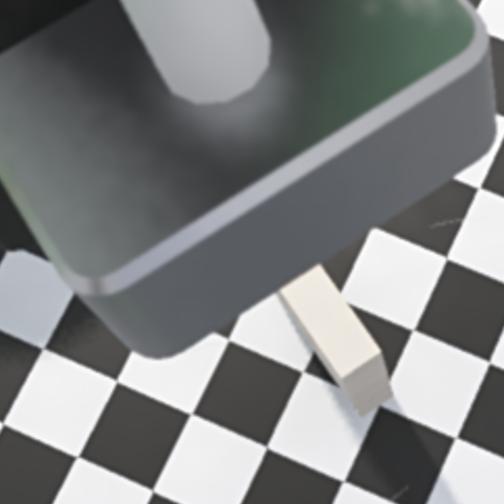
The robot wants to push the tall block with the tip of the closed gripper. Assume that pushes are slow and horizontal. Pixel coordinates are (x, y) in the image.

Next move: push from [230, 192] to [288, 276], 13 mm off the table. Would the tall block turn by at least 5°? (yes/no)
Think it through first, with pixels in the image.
In the image, it goes mostly down.
The center of mass is at [321, 318]. Projected to the push's height, it's at [328, 333].
The push's line passes through the center of mass.
Pushing down, through the center of mass, slides it with almost no turn.
Answer: no
